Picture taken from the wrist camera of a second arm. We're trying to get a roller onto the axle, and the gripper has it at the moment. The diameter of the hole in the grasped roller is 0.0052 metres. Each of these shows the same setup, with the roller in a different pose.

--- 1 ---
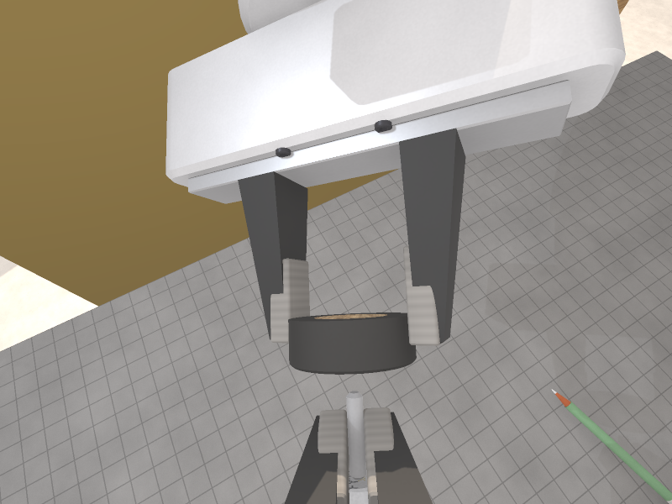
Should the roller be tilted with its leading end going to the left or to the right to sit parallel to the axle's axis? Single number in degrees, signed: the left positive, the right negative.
0.0
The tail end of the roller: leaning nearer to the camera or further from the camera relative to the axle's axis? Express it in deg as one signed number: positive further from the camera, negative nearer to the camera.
0.0
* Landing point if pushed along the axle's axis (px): [354, 392]
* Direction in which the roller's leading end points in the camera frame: [0.04, 0.99, -0.13]
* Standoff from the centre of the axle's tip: 9.0 mm

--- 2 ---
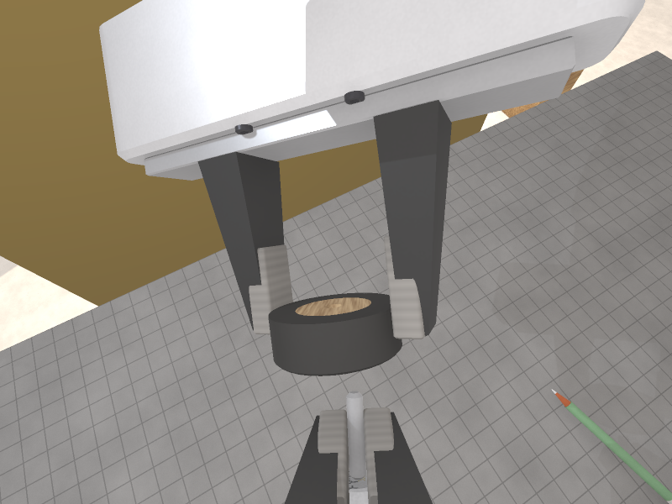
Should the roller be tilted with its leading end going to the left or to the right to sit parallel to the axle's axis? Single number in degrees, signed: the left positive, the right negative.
+3.8
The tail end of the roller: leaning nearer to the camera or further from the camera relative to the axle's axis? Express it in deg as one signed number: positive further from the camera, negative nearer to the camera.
-10.8
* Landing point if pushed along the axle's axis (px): [340, 394]
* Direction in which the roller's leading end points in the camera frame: [0.11, 0.99, 0.06]
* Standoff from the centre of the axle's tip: 12.8 mm

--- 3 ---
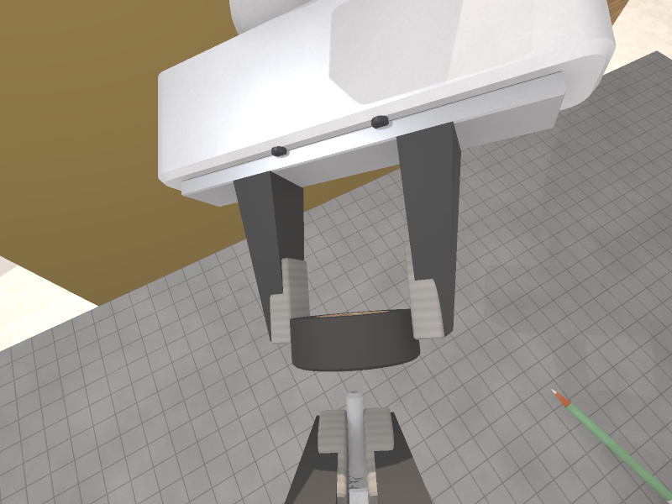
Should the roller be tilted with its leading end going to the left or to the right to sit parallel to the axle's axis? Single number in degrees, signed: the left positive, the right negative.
+2.0
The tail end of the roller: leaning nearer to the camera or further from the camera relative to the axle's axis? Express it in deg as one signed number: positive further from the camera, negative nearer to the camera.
+0.9
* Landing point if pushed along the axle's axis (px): [357, 393]
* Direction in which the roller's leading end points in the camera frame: [0.08, 0.99, -0.14]
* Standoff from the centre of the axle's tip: 9.8 mm

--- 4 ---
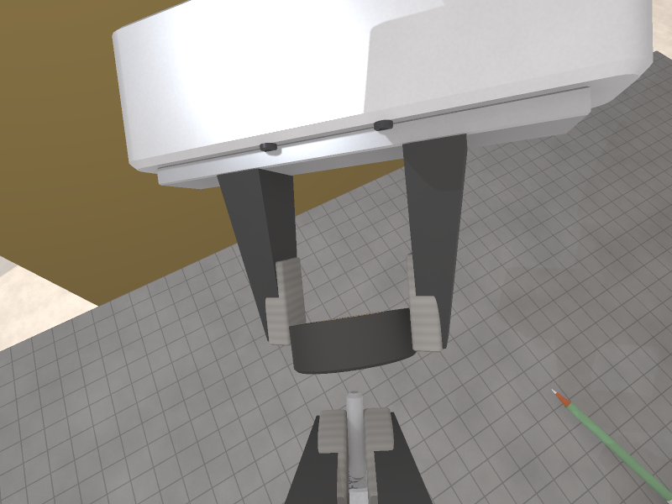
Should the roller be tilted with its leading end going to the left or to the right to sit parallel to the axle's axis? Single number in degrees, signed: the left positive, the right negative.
+6.2
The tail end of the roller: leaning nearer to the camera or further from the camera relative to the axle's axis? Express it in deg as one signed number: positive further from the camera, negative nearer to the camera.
+2.6
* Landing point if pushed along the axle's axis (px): [357, 390]
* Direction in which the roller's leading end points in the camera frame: [0.15, 0.97, -0.17]
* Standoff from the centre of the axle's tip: 8.8 mm

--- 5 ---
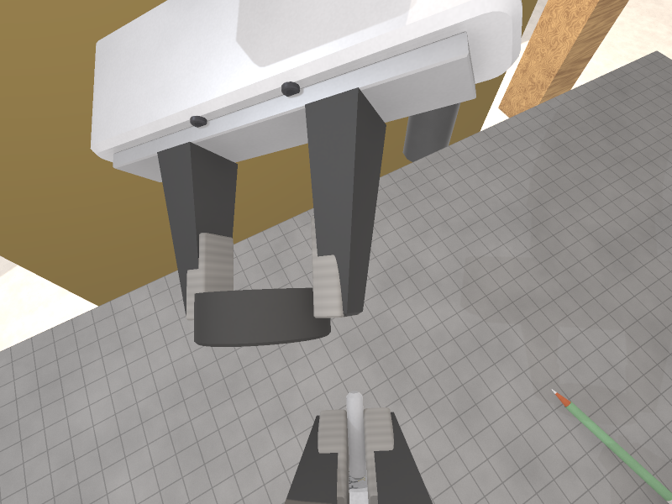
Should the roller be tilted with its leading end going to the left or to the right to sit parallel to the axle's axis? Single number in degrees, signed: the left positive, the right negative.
+0.2
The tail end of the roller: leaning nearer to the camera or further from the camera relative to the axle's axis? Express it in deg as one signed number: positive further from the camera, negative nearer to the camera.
+0.1
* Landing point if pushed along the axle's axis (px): [266, 401]
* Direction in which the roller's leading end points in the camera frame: [0.05, 0.99, -0.13]
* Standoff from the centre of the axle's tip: 17.6 mm

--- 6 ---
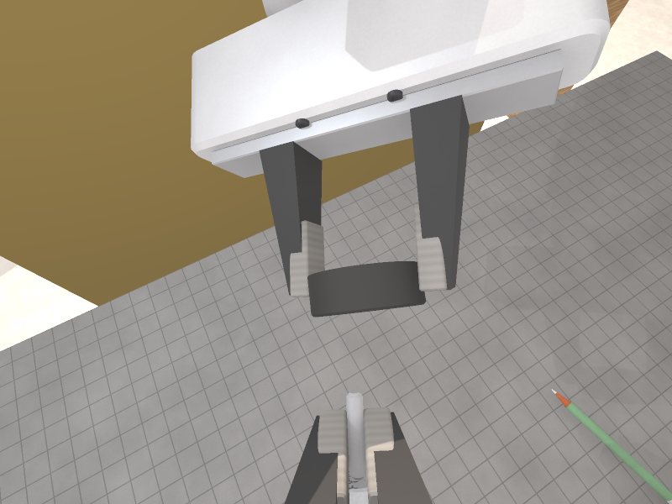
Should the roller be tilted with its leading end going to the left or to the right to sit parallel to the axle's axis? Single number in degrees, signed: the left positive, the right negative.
+4.2
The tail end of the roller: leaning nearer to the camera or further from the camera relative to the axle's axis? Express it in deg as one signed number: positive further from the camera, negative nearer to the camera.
+1.7
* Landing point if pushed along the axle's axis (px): [372, 384]
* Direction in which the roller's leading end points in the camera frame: [0.12, 0.98, -0.16]
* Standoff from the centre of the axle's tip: 23.5 mm

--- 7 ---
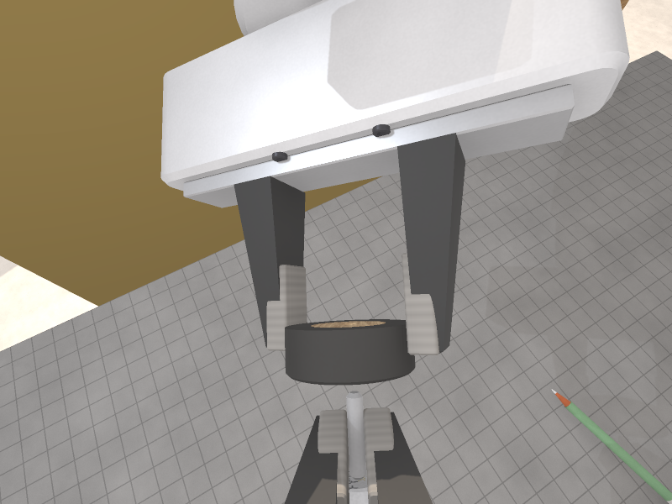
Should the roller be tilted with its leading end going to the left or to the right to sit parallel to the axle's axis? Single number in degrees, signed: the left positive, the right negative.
0.0
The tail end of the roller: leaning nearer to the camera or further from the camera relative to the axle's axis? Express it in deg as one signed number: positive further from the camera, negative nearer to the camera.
+0.1
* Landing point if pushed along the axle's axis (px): [351, 393]
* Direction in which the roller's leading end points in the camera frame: [0.04, 0.99, -0.13]
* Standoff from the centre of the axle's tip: 6.9 mm

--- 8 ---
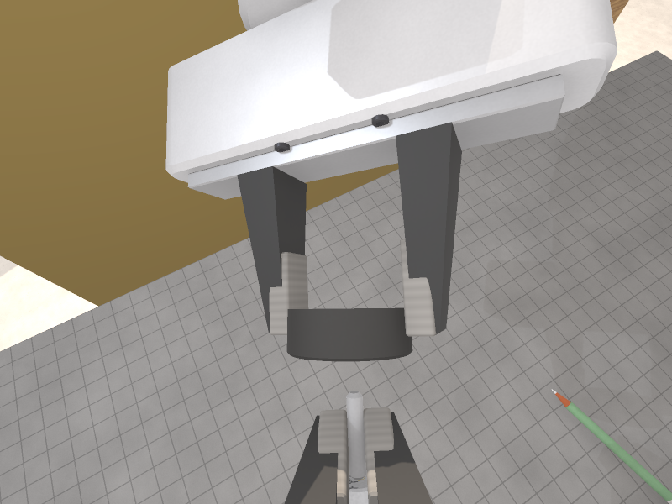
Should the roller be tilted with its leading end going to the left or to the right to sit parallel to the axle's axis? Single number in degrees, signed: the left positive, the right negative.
-1.9
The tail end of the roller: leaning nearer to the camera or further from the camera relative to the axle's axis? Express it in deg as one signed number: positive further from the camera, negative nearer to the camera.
+1.8
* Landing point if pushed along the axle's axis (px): [351, 391]
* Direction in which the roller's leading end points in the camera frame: [0.01, 0.99, -0.16]
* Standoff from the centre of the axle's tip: 11.4 mm
